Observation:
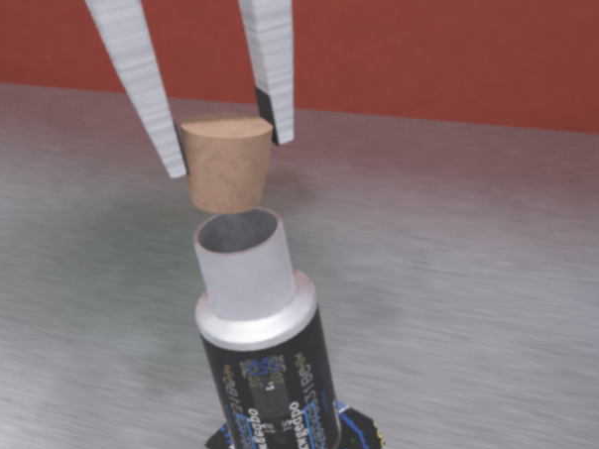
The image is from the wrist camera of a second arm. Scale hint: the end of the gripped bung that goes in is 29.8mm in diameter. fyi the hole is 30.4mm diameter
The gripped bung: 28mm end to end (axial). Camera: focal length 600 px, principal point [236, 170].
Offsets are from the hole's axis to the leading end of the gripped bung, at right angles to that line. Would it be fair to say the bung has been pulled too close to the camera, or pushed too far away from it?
pulled
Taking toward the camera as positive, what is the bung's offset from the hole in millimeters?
1.8 mm
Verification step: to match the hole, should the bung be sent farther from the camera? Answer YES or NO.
YES
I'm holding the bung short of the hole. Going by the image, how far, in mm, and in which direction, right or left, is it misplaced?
1.6 mm, left
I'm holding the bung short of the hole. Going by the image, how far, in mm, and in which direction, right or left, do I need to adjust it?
1.6 mm, right
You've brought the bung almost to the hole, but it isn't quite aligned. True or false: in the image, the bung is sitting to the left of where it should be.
True
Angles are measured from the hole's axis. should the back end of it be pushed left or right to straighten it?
left
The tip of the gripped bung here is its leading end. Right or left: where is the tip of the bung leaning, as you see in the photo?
left
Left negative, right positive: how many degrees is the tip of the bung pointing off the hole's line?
-14°
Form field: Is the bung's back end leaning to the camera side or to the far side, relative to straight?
The back end leans 4° to the far side.
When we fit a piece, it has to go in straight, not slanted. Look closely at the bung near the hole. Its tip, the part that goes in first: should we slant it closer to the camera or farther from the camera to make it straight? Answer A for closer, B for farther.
B
